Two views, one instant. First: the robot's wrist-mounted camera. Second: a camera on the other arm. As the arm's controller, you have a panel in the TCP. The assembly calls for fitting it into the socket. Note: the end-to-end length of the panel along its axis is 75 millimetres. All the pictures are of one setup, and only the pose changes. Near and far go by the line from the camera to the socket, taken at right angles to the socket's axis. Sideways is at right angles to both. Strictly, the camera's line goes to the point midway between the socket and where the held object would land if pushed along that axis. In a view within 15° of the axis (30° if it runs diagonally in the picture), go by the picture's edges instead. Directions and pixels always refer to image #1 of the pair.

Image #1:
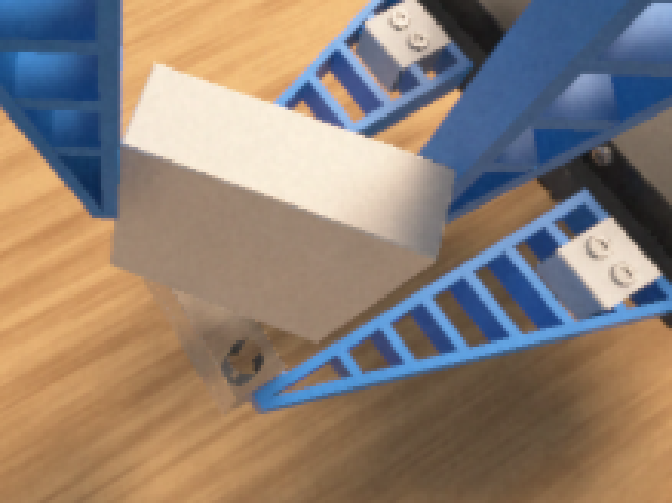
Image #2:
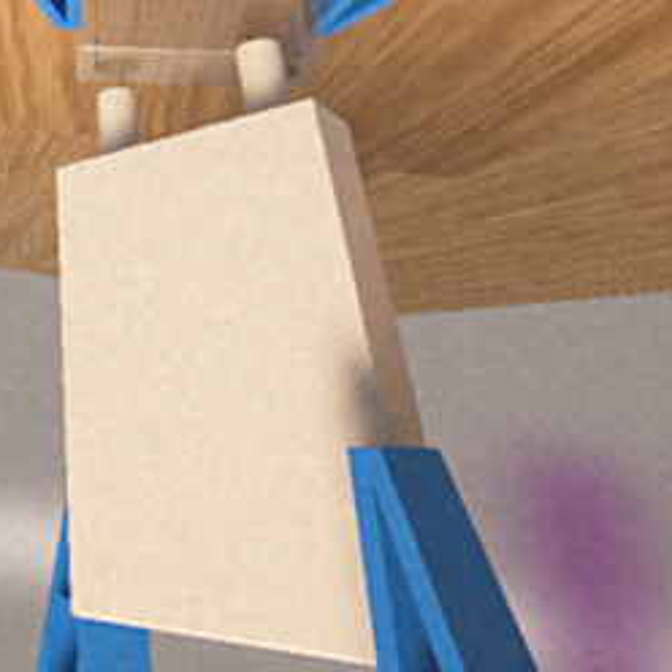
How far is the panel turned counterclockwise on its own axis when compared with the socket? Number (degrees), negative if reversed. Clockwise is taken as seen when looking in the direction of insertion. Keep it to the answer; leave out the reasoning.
+41
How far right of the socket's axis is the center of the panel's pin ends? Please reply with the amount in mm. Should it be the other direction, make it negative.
-1.3
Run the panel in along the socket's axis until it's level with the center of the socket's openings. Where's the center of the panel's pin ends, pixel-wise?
(212,290)

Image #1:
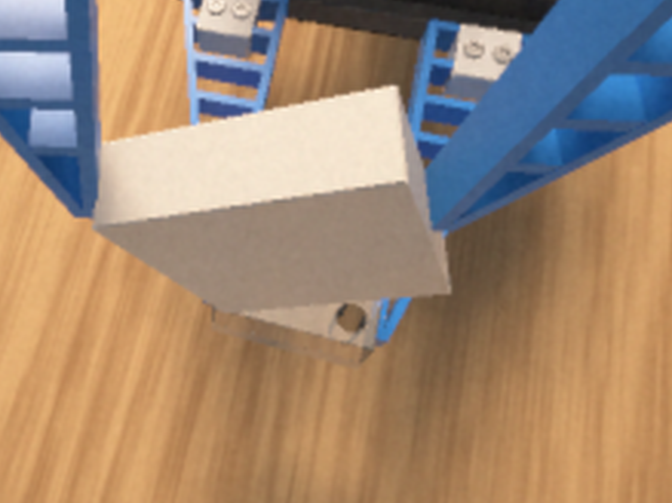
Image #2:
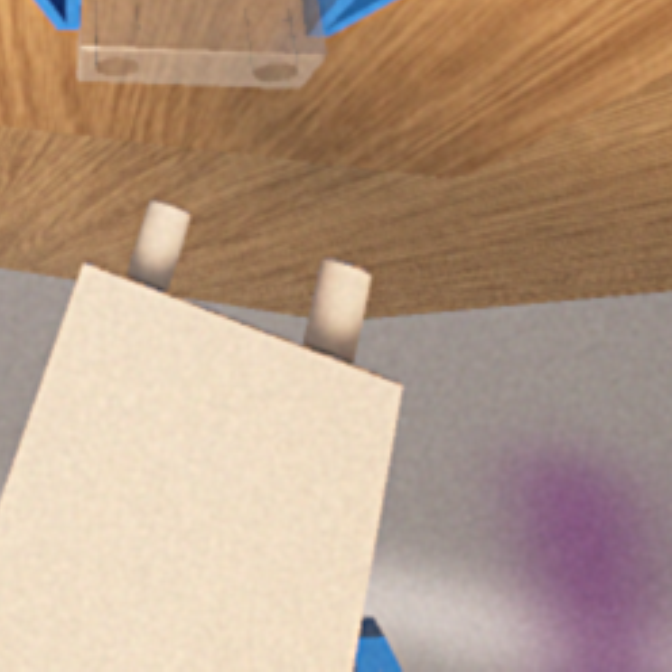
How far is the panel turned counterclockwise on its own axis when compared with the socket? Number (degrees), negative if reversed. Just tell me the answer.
+15
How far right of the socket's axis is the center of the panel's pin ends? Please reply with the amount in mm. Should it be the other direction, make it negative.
+8.2
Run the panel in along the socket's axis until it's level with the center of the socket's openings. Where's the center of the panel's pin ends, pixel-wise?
(325,319)
